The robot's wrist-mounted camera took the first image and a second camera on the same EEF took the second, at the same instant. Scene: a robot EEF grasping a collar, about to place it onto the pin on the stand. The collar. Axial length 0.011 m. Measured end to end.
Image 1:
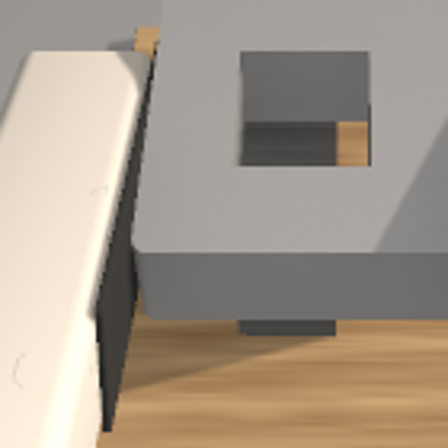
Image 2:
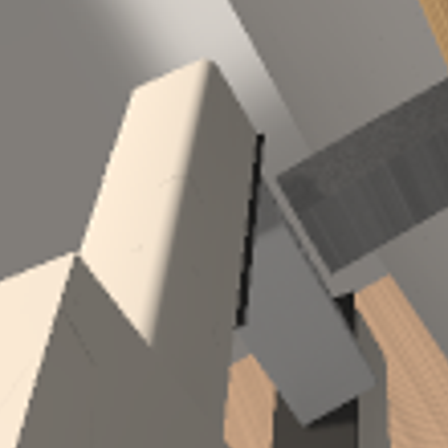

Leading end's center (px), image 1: (305, 176)
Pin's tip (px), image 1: (282, 100)
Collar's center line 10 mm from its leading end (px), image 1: (303, 110)
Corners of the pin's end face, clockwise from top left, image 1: (232, 53), (338, 55), (336, 149), (223, 148)
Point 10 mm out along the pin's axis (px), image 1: (280, 35)
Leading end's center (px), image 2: (305, 251)
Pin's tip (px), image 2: (302, 225)
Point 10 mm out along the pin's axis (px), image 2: (236, 263)
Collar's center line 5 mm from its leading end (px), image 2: (269, 272)
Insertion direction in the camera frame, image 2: [0.86, -0.50, -0.07]
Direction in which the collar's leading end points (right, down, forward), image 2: [0.86, -0.50, -0.08]
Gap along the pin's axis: 1.4 mm
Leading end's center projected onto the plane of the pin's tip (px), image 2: (314, 245)
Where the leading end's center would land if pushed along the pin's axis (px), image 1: (305, 184)
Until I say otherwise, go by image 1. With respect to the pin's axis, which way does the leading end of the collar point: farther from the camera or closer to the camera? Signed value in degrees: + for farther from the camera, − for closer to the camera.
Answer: -1
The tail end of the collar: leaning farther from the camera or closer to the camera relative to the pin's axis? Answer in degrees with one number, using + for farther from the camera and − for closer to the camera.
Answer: 1
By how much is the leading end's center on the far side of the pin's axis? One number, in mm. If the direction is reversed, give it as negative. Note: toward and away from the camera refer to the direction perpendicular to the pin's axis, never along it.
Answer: -9.2
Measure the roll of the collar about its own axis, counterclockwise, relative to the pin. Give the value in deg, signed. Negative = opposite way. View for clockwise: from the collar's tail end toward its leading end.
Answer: 1
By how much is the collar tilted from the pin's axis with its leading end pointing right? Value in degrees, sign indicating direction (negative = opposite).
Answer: 0
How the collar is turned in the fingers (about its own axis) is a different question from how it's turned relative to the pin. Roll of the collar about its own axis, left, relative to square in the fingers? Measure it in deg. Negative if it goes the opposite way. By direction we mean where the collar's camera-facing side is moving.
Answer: 0
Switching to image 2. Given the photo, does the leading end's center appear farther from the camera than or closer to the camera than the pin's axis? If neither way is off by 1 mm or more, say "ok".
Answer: Closer
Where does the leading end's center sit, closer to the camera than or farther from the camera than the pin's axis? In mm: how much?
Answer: 8.9 mm closer
